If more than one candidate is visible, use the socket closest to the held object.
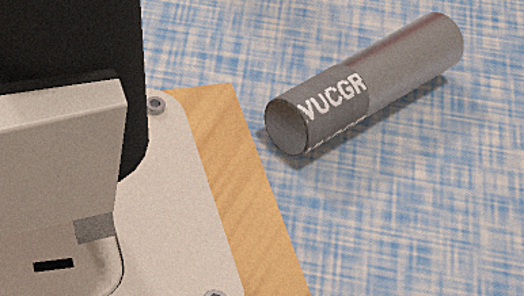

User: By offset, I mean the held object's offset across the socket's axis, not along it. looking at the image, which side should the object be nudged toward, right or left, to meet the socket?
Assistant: left

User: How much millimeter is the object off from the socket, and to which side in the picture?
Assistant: 6.5 mm to the right

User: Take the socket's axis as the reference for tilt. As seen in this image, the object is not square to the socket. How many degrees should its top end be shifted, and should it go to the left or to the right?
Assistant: 8.8 degrees, to the right

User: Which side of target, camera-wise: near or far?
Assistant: Far.

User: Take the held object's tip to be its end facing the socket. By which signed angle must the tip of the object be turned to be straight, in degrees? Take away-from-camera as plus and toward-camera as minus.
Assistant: -3.0°

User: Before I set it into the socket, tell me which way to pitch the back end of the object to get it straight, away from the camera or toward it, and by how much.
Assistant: Away from the camera by 3.0°

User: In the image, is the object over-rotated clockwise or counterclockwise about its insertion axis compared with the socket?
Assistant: counterclockwise

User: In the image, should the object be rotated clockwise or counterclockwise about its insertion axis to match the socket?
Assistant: clockwise

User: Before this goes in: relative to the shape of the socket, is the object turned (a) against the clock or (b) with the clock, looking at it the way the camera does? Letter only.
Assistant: a
